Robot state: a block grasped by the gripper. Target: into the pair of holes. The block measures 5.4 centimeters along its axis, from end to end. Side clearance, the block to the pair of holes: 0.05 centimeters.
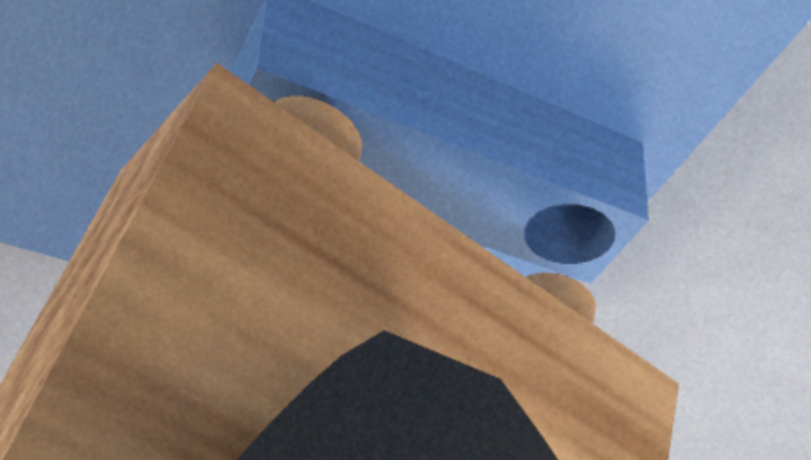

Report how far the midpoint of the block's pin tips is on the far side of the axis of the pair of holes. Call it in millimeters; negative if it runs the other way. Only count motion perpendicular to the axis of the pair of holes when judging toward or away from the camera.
-1
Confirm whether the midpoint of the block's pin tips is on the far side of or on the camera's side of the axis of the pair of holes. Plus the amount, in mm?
Camera's side, 1 mm
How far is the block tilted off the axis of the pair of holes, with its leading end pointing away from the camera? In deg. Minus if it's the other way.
2
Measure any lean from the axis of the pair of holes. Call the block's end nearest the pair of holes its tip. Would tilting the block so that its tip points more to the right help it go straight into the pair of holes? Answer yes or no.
no
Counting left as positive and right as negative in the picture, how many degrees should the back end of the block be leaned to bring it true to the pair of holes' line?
-11°
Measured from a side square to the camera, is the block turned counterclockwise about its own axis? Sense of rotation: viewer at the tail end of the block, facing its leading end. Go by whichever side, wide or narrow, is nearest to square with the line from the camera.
No
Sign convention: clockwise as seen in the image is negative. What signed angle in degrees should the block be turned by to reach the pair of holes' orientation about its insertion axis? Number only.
11
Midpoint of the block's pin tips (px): [443, 219]
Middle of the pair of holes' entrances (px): [445, 189]
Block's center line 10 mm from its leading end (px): [419, 294]
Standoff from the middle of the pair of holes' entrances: 5 mm
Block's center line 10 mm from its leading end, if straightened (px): [440, 299]
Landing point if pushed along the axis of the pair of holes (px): [445, 180]
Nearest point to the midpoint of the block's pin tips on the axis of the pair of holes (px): [443, 228]
